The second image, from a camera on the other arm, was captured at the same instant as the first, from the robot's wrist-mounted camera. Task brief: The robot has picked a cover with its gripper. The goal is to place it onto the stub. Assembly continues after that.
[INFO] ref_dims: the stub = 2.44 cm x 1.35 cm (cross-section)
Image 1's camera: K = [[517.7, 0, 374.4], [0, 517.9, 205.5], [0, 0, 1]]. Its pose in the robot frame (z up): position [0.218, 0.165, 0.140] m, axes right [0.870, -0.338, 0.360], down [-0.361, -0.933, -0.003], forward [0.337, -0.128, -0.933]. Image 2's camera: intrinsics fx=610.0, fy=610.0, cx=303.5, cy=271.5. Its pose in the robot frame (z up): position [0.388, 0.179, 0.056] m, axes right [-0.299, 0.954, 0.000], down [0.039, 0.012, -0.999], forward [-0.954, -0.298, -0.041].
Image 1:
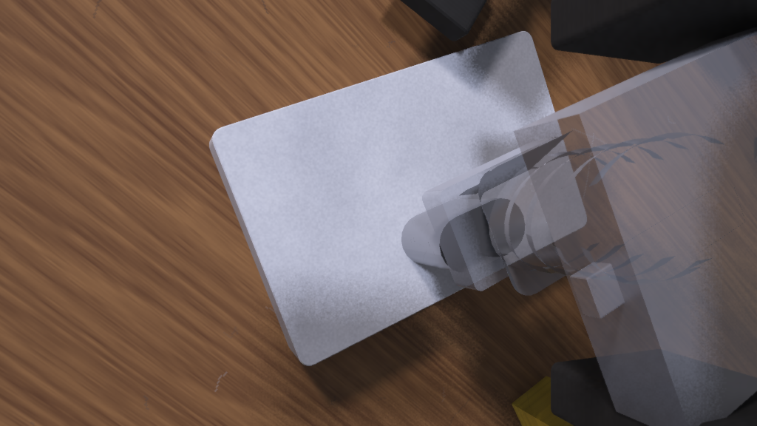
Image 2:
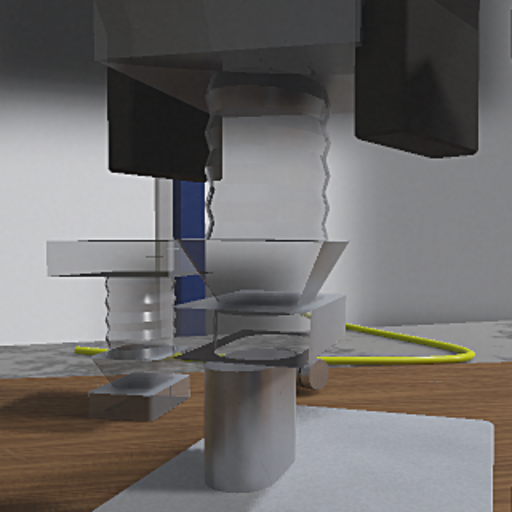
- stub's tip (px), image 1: (483, 235)
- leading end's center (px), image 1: (497, 211)
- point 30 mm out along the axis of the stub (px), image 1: (574, 243)
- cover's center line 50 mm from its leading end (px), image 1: (702, 205)
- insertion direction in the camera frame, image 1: [-0.36, 0.00, 0.93]
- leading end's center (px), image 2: (267, 345)
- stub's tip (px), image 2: (251, 359)
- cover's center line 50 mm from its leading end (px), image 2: (271, 71)
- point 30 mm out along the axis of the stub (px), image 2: (251, 203)
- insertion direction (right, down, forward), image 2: [0.00, 1.00, 0.04]
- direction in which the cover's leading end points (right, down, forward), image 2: [-0.02, 1.00, 0.06]
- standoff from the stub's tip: 3.3 mm
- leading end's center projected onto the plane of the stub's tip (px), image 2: (267, 363)
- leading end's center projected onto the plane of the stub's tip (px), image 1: (488, 211)
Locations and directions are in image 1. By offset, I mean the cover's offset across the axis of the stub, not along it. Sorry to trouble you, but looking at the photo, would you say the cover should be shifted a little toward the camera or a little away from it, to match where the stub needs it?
toward
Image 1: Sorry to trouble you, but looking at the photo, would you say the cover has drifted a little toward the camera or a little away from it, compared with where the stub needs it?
away
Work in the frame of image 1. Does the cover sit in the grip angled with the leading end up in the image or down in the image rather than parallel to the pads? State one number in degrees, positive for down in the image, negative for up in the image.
2
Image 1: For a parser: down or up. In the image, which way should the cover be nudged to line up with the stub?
down
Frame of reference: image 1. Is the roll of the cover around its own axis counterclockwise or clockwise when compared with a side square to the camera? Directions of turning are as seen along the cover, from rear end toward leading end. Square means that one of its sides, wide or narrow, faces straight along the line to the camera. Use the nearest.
counterclockwise
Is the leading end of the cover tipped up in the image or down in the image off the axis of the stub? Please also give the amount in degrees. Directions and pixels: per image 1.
down, 1°
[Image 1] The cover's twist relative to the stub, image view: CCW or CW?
CCW
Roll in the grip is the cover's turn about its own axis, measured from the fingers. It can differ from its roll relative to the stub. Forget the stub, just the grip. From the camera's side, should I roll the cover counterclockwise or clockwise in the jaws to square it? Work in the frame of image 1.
clockwise
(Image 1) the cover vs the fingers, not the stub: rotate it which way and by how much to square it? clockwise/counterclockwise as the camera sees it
clockwise, 23°
